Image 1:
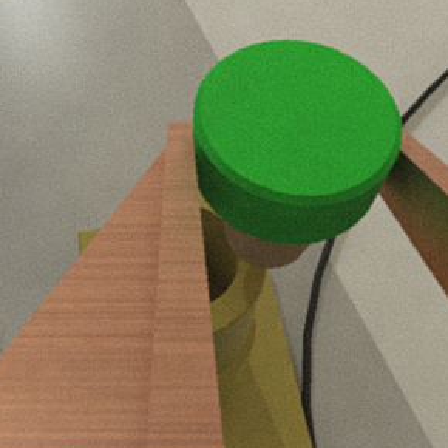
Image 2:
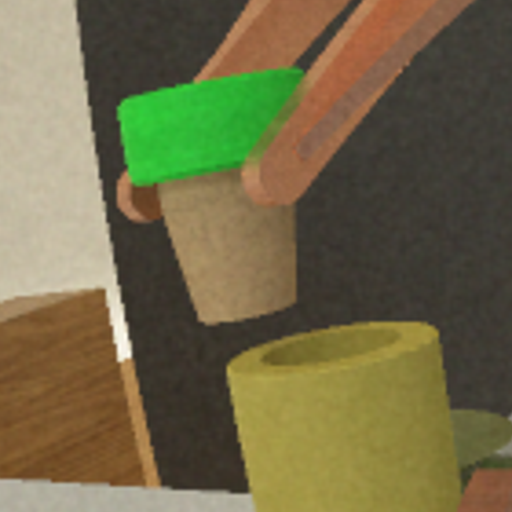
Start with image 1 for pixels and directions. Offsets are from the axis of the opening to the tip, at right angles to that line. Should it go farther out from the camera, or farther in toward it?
Farther in toward the camera, 5.1 mm.
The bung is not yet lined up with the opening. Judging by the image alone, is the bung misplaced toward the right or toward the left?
Toward the right
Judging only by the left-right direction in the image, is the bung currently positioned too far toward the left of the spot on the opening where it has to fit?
No
